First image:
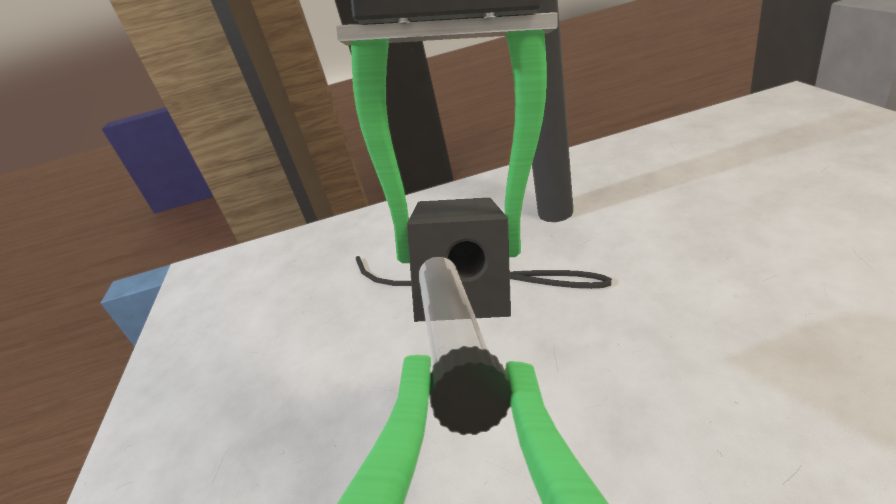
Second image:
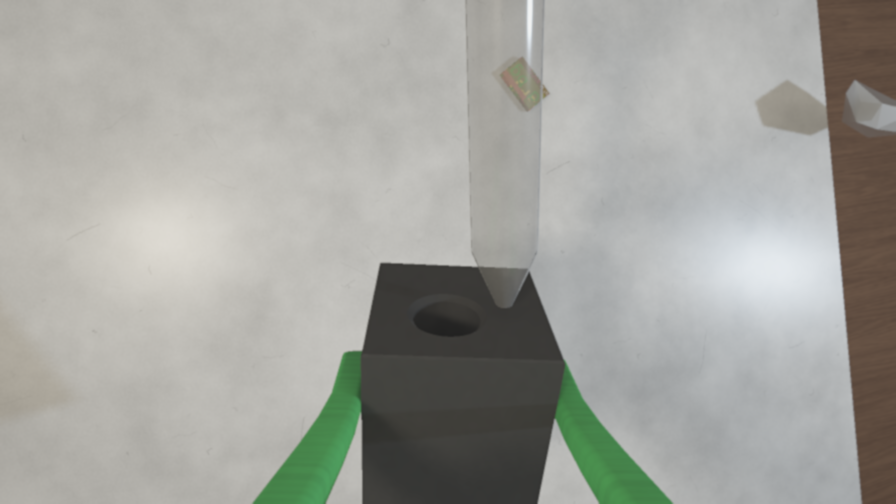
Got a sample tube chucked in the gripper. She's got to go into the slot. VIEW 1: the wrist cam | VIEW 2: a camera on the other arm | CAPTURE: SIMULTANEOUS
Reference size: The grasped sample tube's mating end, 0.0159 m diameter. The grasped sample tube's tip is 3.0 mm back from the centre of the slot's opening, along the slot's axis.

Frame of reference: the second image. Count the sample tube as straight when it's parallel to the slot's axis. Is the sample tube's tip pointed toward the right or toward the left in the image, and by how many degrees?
Toward the right, 6°
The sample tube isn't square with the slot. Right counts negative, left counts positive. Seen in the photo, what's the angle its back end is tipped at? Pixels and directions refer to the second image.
6°
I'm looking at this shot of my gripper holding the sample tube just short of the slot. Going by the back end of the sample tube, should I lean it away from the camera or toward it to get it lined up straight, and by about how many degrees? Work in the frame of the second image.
Toward the camera, 4°
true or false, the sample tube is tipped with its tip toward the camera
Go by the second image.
true
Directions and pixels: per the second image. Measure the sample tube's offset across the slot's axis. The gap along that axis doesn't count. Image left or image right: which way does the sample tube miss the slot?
Image right
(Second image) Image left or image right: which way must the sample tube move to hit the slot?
Image left
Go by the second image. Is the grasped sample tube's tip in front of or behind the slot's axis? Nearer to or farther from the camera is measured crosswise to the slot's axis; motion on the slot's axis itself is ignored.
behind
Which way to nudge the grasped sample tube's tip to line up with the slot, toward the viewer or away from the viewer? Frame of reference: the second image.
toward
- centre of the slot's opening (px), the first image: (466,260)
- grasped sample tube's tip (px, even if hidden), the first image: (435,264)
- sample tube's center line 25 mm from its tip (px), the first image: (440,283)
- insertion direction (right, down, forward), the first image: [0.00, -0.20, 0.98]
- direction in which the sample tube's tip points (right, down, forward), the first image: [-0.11, -0.28, 0.96]
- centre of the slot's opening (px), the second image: (447,313)
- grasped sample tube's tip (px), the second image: (504,304)
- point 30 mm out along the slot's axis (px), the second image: (455,198)
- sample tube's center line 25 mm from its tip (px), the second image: (504,206)
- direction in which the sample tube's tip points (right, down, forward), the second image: [0.04, 0.94, 0.35]
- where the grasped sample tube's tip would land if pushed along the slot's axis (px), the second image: (502,314)
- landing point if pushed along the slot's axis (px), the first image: (435,263)
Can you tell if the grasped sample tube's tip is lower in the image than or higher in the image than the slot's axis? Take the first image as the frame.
lower
